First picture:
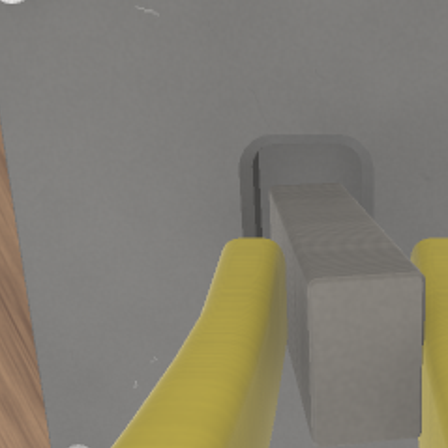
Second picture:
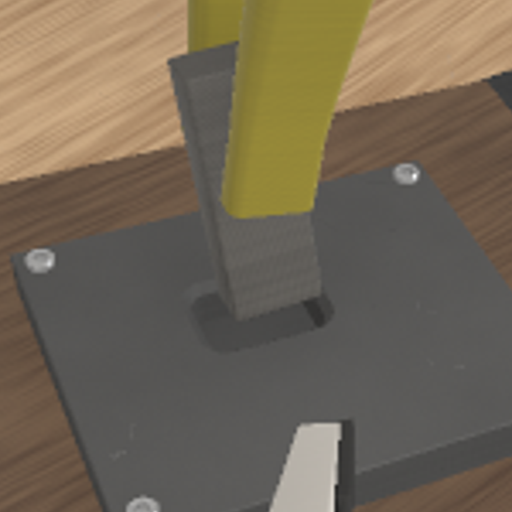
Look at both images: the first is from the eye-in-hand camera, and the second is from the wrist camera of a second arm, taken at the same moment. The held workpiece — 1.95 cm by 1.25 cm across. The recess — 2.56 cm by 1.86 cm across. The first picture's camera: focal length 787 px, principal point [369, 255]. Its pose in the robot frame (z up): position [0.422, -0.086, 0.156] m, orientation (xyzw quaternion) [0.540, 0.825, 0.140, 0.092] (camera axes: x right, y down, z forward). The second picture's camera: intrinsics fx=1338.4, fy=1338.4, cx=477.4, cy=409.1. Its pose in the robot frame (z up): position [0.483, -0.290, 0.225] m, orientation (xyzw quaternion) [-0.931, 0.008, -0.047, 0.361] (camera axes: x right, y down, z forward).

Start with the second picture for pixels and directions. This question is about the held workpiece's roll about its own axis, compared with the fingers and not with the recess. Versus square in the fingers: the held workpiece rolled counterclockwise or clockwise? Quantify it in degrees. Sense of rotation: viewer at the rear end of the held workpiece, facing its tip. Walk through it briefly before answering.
Across its tip, its midline runs from [229, 308] to [311, 282]
Square in the fingers, that would run from [229, 308] to [311, 282]
So it's rolled about 0°
So: 0°
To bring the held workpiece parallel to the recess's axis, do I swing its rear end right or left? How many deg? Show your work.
Tip at [270, 295]
50 mm back along its center line: [228, 77]
If it were straight, that would be at [262, 97]
The difference has a component of 32.7 px left
At about 5.4 px/mm, that's 32.7 / 5.4 = 6.1 mm
Its rear end leans asin(6.1 / 50) = 7° that way, so its tip points right
So: 7° right
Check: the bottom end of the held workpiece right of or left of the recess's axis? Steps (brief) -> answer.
Tip at [270, 295], recess at [257, 305]
Gap along the axis ≈ 1.8 mm
Pushed straight in, it lands at [271, 301]
Its miss has a component of 13.5 px right
Scale that way ≈ 4.74 px/mm
Offset = 13.5 / 4.74 = 2.8 mm
So: right
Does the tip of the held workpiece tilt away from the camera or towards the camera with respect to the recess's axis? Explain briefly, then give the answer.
If it were straight, the held workpiece would be seen about 47° from end-on
It's seen about 57° from end-on
Its rear end leans 57 - 47 = 10° away from the camera, so its tip points towards the camera
So: towards
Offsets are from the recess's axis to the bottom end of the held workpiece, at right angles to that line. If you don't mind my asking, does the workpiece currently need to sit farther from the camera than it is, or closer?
closer
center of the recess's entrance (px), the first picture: [307, 219]
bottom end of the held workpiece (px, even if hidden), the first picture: [307, 239]
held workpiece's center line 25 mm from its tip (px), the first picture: [328, 282]
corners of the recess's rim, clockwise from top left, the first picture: [249, 146], [361, 146], [362, 288], [256, 288]
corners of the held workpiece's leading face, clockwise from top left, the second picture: [221, 295], [302, 270], [321, 295], [238, 322]
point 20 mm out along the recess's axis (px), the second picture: [253, 233]
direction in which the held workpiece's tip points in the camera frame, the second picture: [0.06, 0.77, 0.63]
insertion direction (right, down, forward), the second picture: [-0.08, 0.67, 0.74]
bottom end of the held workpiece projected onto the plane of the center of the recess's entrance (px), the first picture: [308, 236]
